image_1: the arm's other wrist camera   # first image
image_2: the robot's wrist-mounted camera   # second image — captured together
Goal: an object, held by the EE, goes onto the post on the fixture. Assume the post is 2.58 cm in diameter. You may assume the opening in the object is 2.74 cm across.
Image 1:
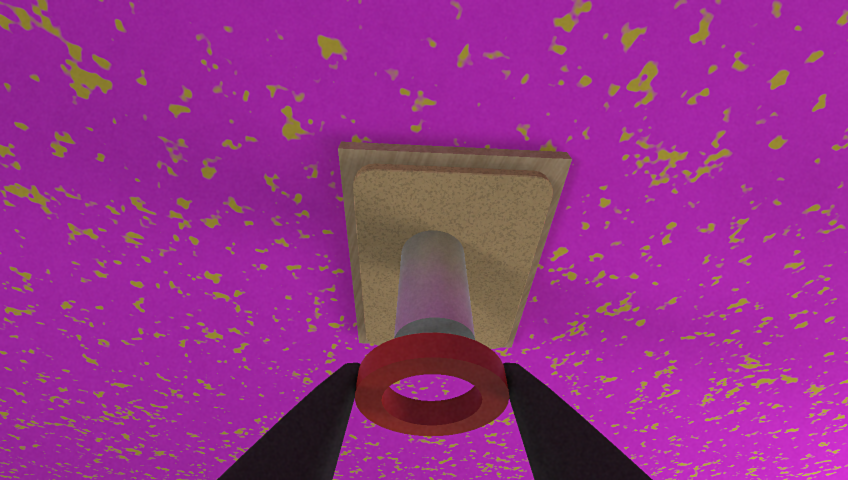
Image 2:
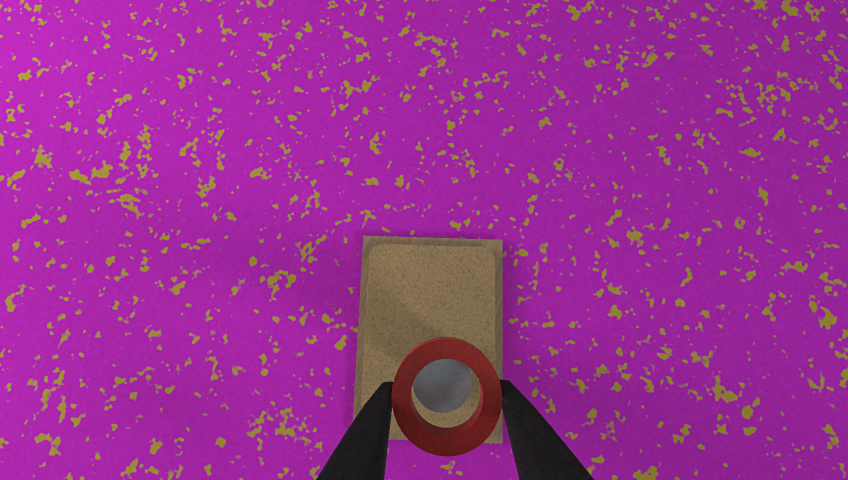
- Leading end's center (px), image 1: (431, 376)
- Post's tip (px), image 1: (434, 343)
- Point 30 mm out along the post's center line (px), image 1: (436, 447)
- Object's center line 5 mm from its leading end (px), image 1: (431, 393)
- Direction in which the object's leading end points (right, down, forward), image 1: [0.00, -0.61, 0.80]
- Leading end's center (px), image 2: (445, 390)
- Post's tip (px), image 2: (442, 381)
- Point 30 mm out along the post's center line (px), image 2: (445, 404)
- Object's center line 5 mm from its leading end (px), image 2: (446, 394)
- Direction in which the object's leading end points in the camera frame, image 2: [0.01, 0.15, 0.99]
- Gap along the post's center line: 11.6 mm
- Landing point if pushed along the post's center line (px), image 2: (444, 382)
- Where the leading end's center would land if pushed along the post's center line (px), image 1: (431, 342)
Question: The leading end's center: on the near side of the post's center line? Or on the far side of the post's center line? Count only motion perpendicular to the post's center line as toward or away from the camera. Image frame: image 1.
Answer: Near side
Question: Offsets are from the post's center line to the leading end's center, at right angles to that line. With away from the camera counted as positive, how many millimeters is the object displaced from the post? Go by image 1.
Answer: -0.8 mm
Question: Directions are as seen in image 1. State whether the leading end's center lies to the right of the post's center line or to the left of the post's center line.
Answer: Left
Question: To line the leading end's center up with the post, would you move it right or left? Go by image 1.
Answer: Right
